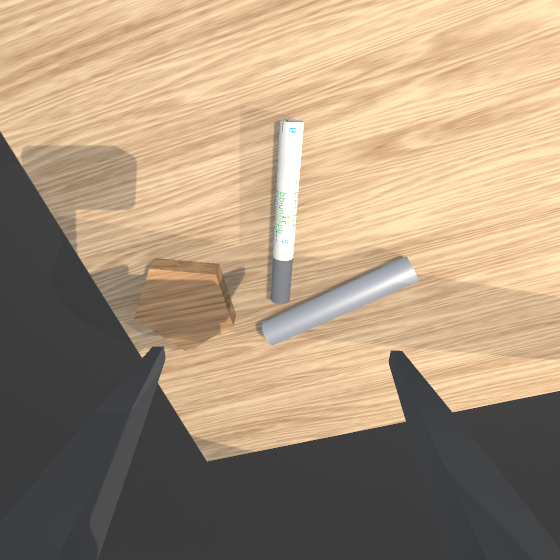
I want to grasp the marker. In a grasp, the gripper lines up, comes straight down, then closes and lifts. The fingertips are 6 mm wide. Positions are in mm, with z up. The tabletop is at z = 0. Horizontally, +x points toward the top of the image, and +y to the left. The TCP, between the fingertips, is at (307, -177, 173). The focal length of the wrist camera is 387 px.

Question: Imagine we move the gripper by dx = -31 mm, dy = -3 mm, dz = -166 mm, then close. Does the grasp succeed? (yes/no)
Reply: yes

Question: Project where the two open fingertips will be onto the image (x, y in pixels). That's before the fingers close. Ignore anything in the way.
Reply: (230, 245) and (336, 247)

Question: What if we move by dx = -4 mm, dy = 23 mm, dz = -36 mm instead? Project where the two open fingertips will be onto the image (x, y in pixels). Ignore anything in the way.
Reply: (135, 306) and (318, 310)

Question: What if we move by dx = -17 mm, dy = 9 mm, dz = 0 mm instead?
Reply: (147, 385) and (359, 388)
